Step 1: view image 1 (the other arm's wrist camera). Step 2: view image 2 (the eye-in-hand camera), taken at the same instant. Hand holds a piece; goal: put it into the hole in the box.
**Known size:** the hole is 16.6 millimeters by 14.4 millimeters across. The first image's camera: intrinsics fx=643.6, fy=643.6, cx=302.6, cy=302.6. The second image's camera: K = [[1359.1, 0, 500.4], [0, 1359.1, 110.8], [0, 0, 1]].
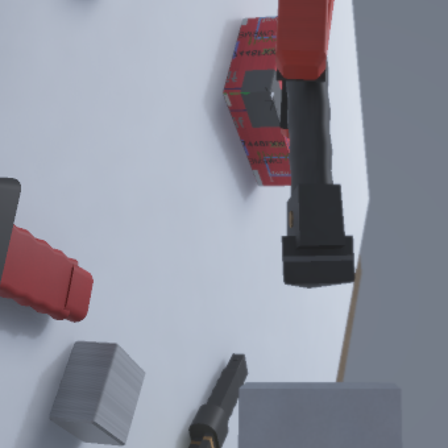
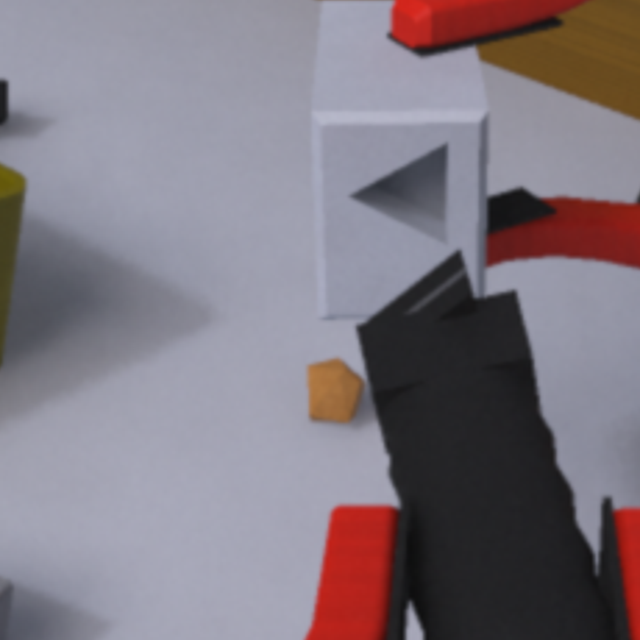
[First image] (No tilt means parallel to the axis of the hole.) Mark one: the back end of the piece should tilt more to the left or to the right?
right

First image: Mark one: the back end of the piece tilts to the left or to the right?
left

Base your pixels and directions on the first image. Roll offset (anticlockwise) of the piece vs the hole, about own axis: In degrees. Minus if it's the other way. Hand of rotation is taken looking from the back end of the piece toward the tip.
+10

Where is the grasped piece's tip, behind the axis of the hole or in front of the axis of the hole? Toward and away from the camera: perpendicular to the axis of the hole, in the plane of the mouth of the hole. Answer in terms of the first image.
In front

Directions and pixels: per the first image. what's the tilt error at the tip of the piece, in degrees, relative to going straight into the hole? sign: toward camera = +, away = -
-6°

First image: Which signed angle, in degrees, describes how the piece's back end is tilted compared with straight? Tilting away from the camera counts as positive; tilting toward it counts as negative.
-6°
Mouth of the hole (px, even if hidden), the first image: [338, 383]
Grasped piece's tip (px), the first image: [315, 285]
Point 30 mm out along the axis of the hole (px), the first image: [337, 254]
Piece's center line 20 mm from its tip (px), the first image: [312, 198]
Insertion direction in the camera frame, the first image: [0.00, 0.99, -0.15]
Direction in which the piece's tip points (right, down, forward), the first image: [0.04, 1.00, -0.05]
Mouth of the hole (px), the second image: [414, 195]
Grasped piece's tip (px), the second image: [433, 305]
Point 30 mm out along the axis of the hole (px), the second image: [422, 303]
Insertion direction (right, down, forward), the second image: [-0.09, -0.39, 0.92]
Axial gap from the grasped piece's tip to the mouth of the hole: 22 mm
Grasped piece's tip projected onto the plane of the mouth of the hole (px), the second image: [427, 225]
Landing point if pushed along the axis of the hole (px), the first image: [315, 383]

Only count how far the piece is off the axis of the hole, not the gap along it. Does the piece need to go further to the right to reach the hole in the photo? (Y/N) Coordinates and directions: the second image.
N

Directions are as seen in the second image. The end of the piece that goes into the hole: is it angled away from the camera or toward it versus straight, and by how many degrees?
Toward the camera, 3°

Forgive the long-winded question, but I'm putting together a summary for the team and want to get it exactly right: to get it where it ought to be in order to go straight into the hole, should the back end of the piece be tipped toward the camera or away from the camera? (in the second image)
Toward
